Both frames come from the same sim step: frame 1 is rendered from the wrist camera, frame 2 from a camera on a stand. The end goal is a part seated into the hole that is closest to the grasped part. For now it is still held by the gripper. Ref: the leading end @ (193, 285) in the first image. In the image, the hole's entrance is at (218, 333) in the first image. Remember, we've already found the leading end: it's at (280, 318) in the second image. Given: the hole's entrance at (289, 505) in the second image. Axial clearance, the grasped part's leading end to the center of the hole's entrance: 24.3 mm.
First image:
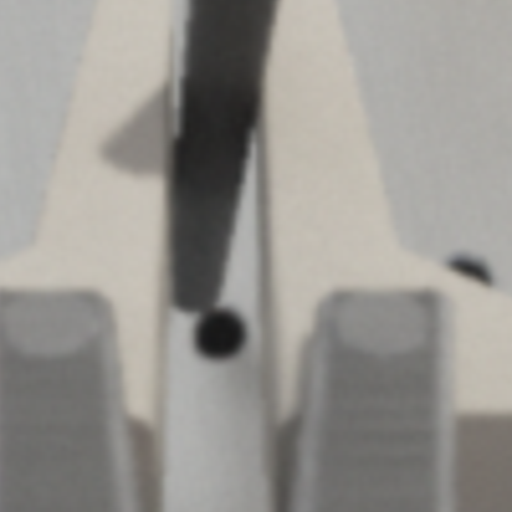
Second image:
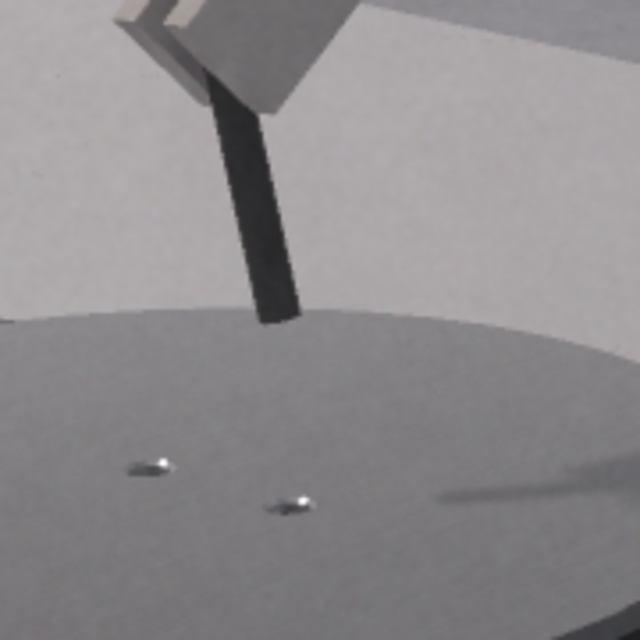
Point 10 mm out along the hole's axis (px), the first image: (209, 314)
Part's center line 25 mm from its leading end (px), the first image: (207, 187)
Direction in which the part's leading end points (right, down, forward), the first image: [-0.05, 0.45, 0.89]
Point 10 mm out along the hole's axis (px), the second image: (285, 429)
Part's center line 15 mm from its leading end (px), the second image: (254, 200)
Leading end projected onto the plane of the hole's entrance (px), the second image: (289, 505)
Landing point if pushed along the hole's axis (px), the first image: (218, 334)
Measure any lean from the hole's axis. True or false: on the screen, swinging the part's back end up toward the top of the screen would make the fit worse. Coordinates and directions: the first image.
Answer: True
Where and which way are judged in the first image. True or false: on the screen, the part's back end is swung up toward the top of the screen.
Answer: True
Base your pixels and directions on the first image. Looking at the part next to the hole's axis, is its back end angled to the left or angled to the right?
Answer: Right
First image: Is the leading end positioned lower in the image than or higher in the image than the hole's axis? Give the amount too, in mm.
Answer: 0.1 mm lower
